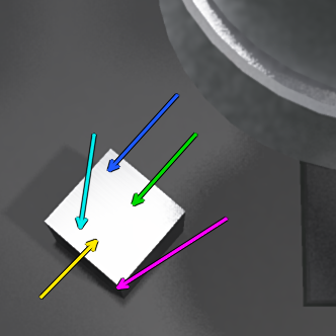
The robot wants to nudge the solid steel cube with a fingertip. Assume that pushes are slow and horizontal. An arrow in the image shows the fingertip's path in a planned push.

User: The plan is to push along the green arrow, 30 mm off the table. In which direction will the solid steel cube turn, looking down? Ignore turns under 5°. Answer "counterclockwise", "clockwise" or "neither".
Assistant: neither
